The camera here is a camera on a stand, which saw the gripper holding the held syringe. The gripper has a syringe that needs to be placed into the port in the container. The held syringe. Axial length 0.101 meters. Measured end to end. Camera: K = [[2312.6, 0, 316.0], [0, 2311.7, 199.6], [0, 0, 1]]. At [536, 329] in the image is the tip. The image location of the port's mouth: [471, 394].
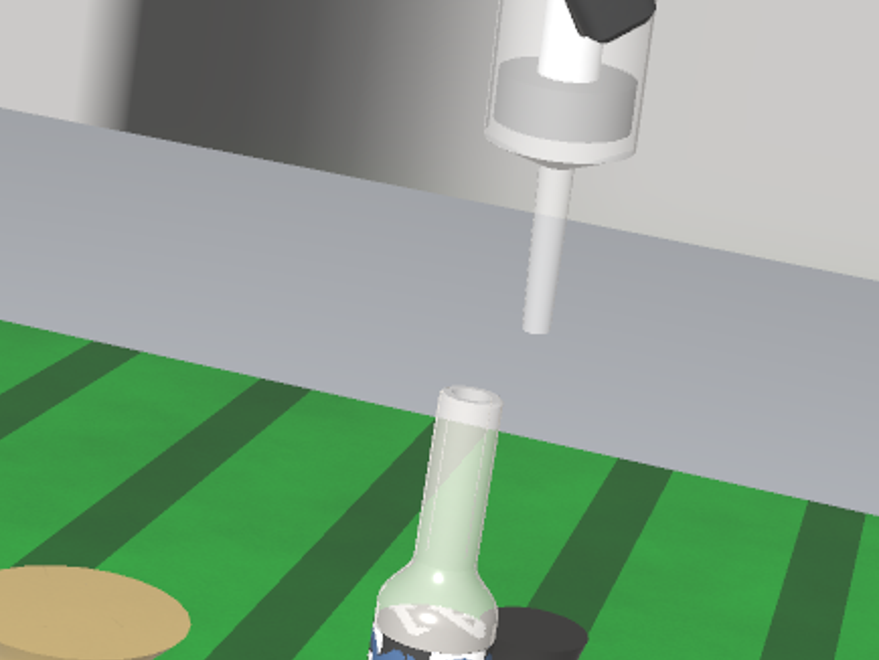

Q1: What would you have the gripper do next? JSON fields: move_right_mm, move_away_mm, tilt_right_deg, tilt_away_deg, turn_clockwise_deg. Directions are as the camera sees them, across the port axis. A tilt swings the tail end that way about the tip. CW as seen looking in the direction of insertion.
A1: {"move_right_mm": -6.6, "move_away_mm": 6.6, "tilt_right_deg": 2, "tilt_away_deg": 6, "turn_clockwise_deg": 0}

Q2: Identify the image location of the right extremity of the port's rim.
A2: [492, 398]

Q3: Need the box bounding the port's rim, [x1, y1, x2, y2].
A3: [451, 388, 492, 401]

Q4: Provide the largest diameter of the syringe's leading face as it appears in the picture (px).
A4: 28 px

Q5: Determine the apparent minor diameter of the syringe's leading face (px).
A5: 10 px

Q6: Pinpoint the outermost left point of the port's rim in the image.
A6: [451, 391]

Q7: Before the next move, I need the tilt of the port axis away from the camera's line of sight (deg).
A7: 74 deg

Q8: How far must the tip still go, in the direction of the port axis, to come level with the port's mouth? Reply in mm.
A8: 11.5 mm

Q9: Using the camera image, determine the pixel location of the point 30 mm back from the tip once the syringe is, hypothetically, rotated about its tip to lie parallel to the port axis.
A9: [575, 90]

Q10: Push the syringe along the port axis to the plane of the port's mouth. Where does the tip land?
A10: [521, 418]
